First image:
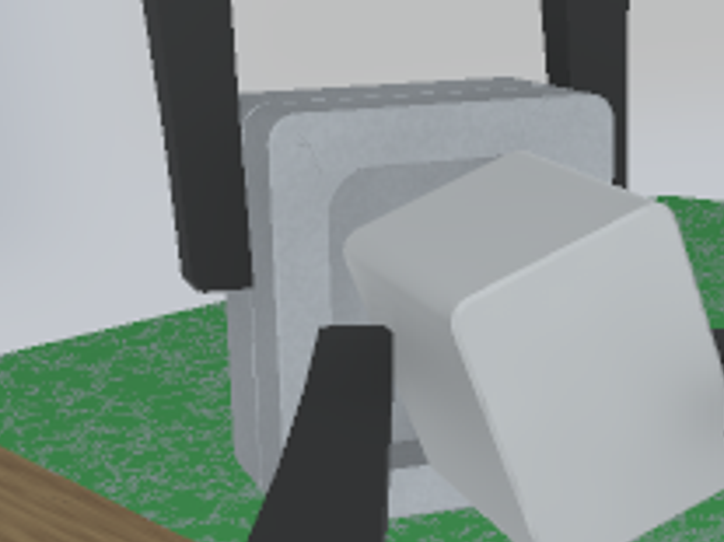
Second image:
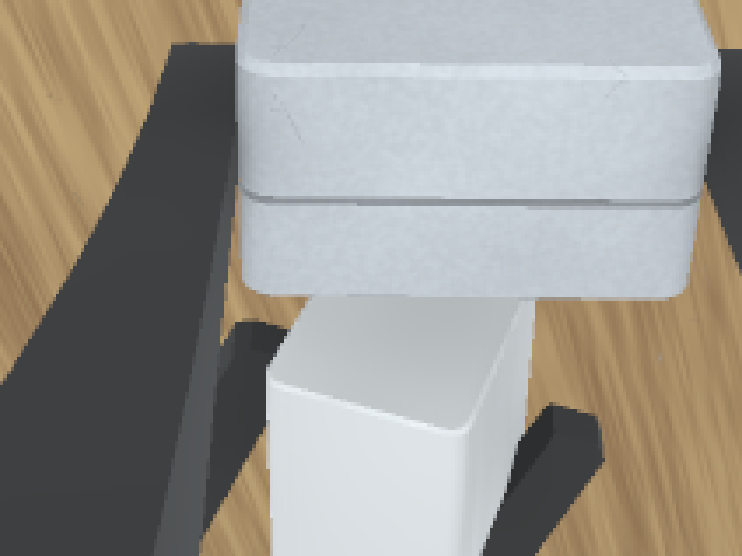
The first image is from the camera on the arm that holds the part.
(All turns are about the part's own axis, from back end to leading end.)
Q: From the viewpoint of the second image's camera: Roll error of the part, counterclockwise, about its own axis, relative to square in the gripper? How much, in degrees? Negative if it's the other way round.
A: -22

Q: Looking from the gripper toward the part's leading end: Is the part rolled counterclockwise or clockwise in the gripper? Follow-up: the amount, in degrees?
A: 22° counterclockwise

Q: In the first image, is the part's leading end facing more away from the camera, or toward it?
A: Away

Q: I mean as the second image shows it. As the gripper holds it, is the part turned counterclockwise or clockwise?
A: Clockwise

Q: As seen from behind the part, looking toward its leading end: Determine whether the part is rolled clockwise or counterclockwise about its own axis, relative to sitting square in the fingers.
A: Counterclockwise
